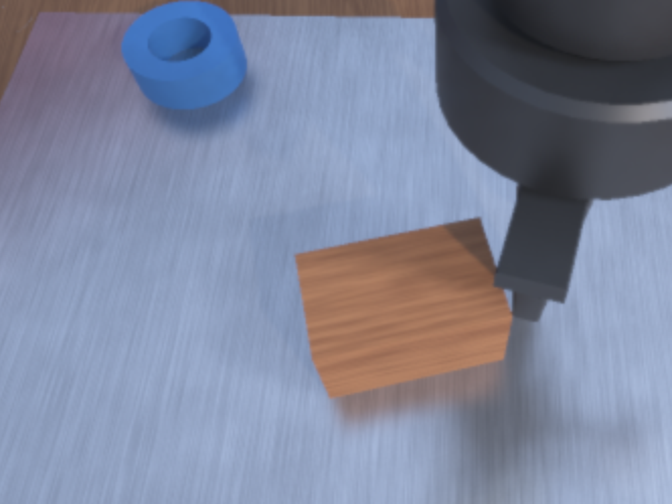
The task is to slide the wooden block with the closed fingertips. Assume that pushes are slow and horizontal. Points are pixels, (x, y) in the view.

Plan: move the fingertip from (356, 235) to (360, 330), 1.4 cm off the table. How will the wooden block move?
It slides, and turns counterclockwise by about 45° (seen from above).
